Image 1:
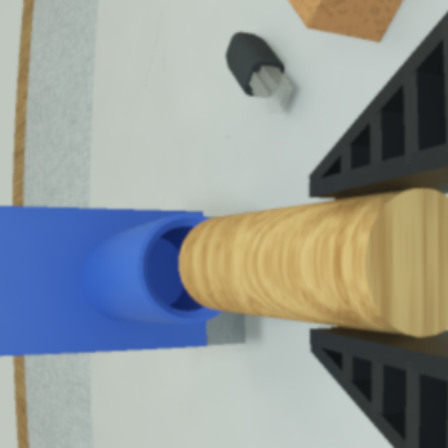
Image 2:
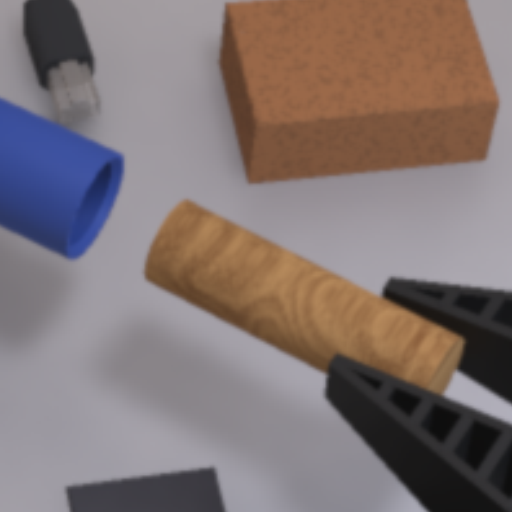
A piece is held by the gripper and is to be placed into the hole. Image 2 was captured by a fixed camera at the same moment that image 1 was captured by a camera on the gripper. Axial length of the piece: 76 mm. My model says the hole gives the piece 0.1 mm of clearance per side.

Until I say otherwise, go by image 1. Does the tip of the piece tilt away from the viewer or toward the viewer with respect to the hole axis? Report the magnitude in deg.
away, 2 degrees

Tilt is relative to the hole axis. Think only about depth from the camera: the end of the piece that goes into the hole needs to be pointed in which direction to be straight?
Toward the camera

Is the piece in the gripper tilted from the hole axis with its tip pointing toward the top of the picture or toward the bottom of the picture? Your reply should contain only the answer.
up
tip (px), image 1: (223, 263)
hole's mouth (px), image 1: (190, 268)
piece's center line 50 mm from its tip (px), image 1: (334, 262)
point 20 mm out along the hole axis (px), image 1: (222, 263)
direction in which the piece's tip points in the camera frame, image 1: [-0.50, 0.01, 0.86]
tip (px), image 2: (168, 240)
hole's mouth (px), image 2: (95, 206)
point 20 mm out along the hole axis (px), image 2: (165, 239)
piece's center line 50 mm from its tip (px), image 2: (344, 330)
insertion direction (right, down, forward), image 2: [-0.86, -0.40, 0.33]
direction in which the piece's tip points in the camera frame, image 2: [-0.83, -0.41, 0.38]
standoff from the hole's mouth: 20.7 mm
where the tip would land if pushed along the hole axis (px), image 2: (95, 206)
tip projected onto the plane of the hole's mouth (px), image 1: (190, 268)

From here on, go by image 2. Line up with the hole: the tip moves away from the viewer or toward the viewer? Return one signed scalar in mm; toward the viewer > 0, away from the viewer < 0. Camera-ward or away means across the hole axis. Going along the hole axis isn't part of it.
-0.1
